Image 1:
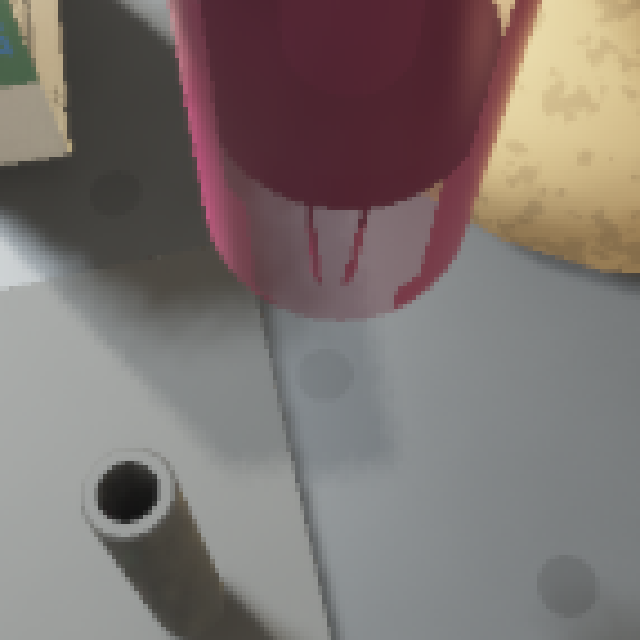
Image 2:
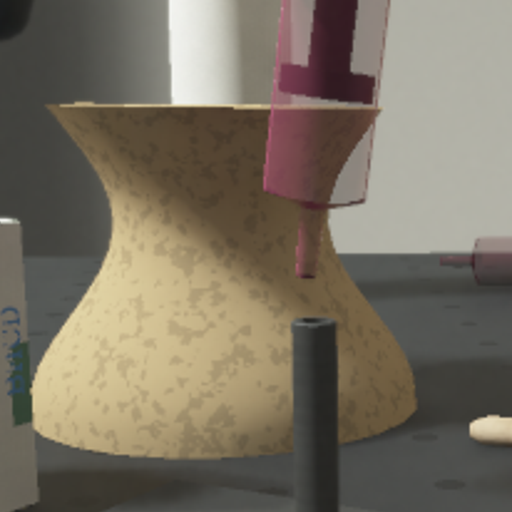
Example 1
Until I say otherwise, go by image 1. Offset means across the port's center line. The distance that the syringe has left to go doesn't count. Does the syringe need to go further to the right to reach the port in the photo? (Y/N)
N
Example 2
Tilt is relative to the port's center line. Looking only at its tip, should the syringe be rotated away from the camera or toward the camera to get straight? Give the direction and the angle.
Toward the camera, 8°
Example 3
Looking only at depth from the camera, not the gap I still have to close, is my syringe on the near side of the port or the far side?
It's on the far side.
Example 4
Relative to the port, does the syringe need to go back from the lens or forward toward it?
Forward toward the lens, 15.7 mm.
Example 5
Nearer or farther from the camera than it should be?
farther
